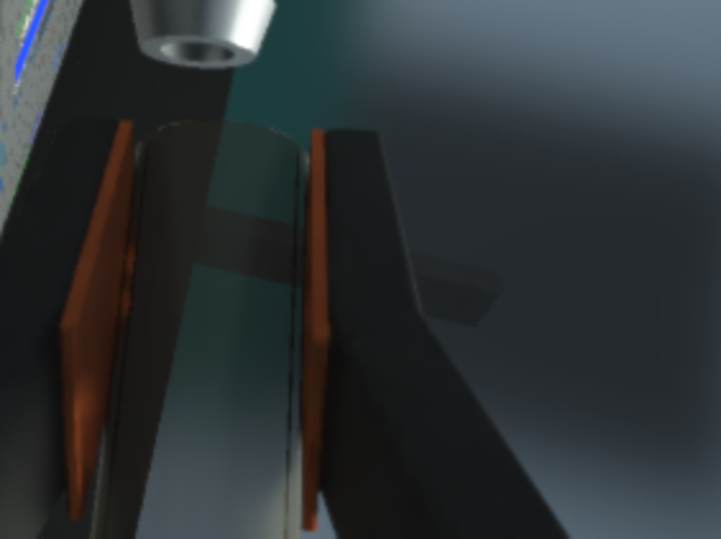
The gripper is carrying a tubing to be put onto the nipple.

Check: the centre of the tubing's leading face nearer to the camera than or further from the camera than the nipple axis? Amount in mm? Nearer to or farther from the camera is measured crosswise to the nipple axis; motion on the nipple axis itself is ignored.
2.8 mm further

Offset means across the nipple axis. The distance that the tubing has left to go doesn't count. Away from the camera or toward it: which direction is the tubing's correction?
Toward the camera.

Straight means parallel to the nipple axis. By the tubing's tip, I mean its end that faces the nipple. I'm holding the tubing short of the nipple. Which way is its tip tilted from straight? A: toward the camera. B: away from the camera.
B

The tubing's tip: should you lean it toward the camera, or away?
toward

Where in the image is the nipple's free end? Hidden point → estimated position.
[197, 52]

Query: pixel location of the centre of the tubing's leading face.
[222, 154]

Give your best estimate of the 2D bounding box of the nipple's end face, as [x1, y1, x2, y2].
[140, 35, 255, 67]

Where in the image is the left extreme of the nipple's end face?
[140, 47]

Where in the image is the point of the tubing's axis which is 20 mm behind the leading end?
[209, 340]

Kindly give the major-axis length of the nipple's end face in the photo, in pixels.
115

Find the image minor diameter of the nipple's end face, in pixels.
30

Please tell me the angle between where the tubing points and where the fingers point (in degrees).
35

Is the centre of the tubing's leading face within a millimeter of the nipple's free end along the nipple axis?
No

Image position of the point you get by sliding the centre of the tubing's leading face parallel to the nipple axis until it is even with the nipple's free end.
[230, 61]

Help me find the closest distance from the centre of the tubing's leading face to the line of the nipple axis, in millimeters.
4.7
